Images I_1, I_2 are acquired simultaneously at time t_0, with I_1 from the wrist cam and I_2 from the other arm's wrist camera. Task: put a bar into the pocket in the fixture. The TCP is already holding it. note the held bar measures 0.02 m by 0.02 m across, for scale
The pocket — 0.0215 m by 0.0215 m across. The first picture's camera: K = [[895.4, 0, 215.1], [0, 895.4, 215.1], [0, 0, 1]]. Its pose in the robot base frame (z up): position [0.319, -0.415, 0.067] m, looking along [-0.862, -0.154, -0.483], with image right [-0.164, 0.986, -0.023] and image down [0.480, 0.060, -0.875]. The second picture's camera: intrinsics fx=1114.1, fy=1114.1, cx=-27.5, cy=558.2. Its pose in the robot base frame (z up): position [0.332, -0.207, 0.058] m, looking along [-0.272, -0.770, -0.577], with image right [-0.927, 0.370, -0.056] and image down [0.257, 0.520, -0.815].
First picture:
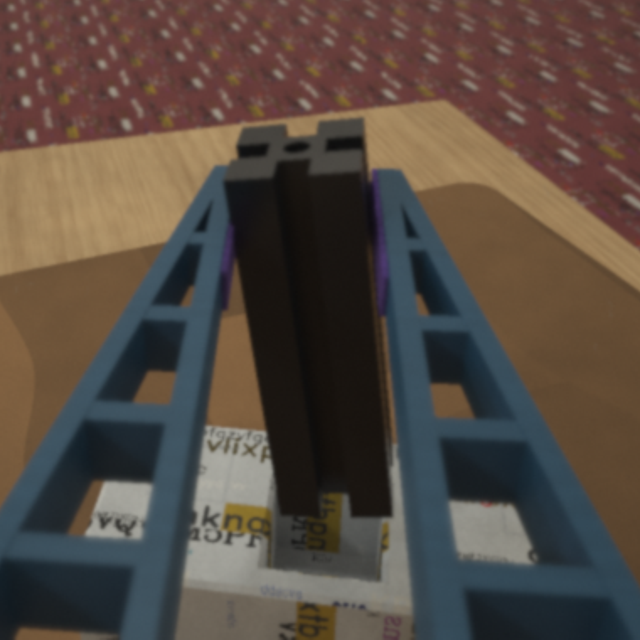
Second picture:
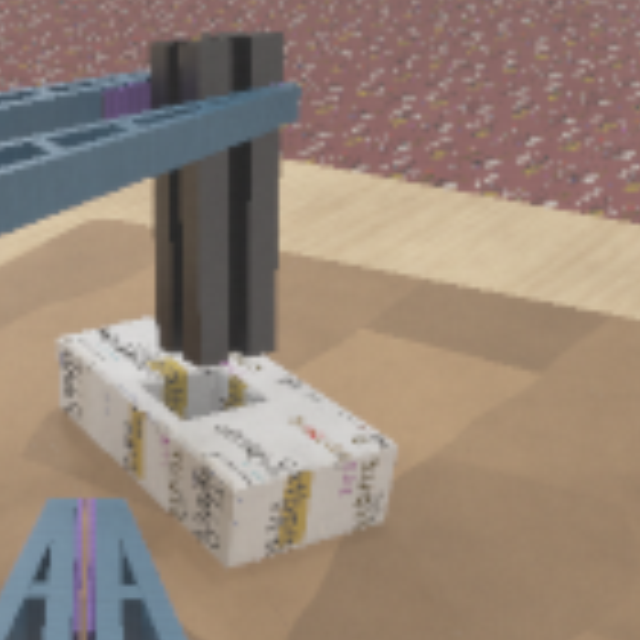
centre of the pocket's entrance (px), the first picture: (326, 525)
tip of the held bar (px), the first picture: (338, 476)
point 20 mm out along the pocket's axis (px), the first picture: (330, 447)
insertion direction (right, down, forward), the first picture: [0.02, 0.88, 0.48]
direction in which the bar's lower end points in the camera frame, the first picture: [0.16, 0.88, 0.45]
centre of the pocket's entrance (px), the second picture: (200, 390)
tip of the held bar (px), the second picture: (215, 349)
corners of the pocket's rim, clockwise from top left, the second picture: (140, 382), (215, 364), (263, 398), (185, 418)
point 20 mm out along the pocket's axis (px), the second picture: (206, 313)
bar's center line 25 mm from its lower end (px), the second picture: (214, 243)
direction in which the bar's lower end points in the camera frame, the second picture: [0.10, 0.88, 0.46]
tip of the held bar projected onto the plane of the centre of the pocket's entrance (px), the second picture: (211, 391)
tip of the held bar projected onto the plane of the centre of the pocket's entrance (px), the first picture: (336, 518)
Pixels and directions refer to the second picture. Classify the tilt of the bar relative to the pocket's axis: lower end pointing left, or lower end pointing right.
right
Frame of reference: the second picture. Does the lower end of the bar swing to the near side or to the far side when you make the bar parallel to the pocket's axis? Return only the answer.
far side
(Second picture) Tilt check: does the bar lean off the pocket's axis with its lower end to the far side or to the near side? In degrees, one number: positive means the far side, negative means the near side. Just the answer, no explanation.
-7
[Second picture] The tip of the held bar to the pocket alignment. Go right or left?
left
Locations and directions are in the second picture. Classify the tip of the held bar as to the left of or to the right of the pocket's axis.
right
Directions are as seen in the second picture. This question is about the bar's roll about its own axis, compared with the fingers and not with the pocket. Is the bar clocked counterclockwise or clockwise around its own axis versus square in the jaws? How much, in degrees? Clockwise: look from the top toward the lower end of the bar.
4° clockwise
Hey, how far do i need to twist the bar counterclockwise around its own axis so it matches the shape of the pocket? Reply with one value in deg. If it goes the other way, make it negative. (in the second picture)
0
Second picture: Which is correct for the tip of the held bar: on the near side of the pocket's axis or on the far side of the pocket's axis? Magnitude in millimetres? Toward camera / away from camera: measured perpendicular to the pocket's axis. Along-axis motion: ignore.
0.5 mm to the near side
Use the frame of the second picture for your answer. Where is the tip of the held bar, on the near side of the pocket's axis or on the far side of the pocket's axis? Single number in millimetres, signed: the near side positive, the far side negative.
0.5
